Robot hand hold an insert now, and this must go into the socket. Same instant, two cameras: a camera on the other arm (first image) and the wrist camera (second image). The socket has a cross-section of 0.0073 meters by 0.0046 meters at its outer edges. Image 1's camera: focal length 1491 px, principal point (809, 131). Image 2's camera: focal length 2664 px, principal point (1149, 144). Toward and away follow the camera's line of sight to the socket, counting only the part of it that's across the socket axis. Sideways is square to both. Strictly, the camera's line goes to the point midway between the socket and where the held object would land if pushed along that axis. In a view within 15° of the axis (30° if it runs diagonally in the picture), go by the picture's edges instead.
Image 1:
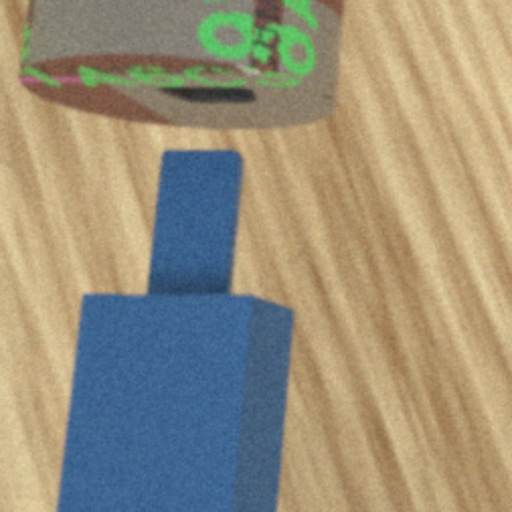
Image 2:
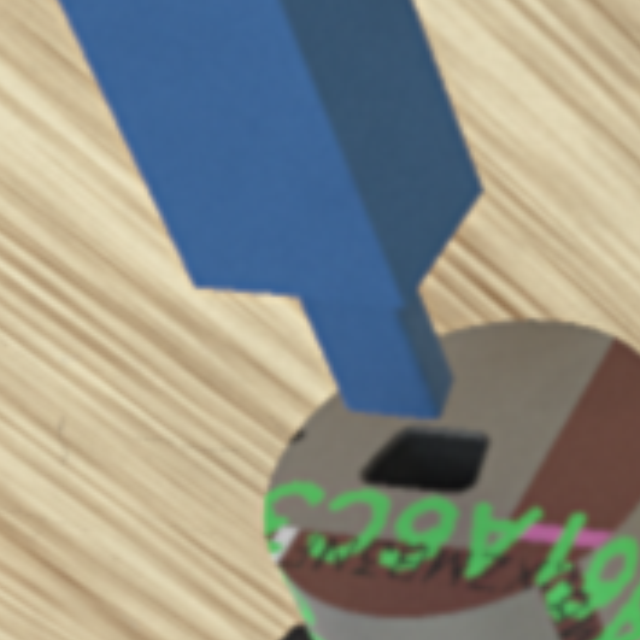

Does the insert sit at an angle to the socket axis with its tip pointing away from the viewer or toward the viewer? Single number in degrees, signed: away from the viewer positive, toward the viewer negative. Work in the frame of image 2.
+0.3
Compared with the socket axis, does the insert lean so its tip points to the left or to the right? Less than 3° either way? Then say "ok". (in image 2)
ok
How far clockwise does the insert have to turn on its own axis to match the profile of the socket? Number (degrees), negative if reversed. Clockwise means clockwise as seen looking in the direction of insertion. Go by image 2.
0.0
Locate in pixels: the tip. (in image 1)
(208, 154)
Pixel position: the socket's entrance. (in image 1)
(212, 94)
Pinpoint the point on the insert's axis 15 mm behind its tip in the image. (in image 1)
(189, 333)
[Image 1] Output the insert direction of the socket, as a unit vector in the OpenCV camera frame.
[0.00, -0.97, 0.23]
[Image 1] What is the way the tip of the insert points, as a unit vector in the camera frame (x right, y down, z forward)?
[0.01, -0.97, 0.23]
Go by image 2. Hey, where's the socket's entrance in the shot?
(429, 458)
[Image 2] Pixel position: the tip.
(406, 394)
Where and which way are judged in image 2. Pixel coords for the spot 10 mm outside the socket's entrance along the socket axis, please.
(378, 338)
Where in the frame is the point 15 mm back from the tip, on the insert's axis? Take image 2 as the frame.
(326, 203)
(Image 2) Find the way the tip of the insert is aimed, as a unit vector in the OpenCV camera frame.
[0.12, 0.77, 0.63]
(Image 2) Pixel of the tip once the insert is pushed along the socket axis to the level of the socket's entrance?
(431, 454)
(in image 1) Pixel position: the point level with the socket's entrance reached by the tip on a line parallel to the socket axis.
(213, 95)
